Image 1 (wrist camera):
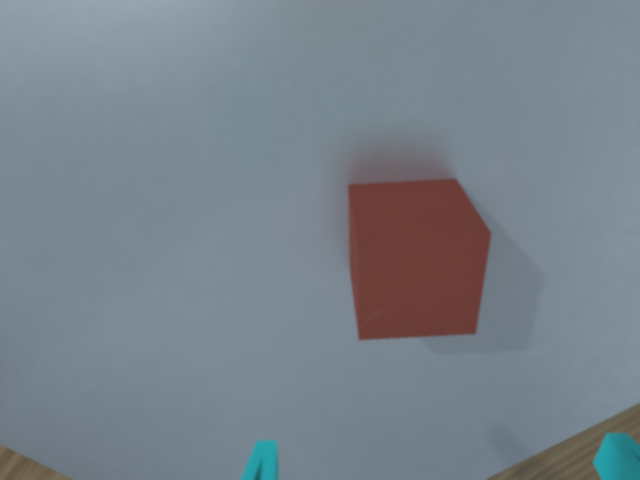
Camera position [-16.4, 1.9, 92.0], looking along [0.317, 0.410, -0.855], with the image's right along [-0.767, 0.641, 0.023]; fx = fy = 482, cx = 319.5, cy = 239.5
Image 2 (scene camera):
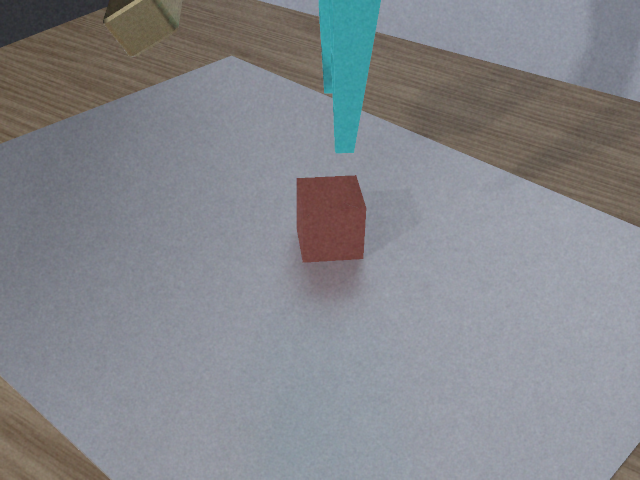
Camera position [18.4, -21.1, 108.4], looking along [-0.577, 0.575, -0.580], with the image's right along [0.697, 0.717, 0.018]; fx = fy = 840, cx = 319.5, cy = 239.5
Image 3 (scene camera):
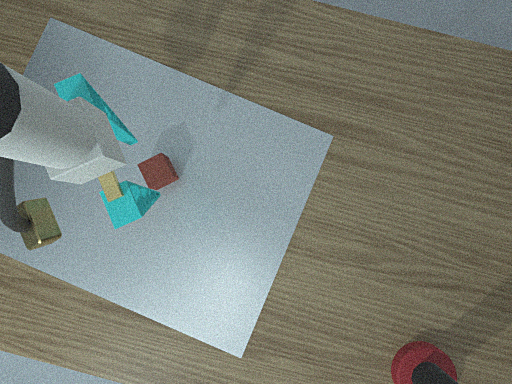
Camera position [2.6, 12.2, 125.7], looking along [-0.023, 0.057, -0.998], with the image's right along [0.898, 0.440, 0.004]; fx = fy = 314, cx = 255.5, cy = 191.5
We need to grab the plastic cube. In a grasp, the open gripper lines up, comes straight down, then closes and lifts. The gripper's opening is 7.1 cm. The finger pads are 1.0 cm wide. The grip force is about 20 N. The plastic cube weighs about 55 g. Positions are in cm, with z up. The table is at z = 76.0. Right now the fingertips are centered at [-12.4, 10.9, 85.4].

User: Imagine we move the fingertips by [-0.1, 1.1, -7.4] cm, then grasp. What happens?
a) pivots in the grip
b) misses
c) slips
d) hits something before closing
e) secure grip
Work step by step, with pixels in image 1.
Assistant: Open fingertips: [312, 282] and [508, 279]
Their height above the table: 2.0 cm
Way in: clear.
The fingers overlap it by 2.0 cm from their tips.
Width at the pads: 3.9 cm
Once gripped, the pads press on it head-on.
Weight: about 55 g
Center of mass: [409, 256], 1.1 cm horizontally from the middle of where it's gripped
The pads can hold that.
Answer: e
